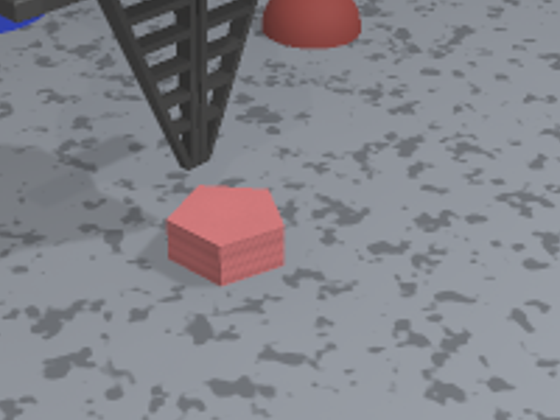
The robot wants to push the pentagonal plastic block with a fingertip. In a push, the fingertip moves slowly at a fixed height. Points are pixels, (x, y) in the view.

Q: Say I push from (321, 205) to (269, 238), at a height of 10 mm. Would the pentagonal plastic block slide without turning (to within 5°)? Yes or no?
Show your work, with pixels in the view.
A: In the view, it goes mostly left.
The center of mass is at (228, 232). Projected to the push's height, it's at (228, 225).
The push's line passes below the center of mass.
Pushing left, below the center of mass, turns it clockwise.
Answer: No
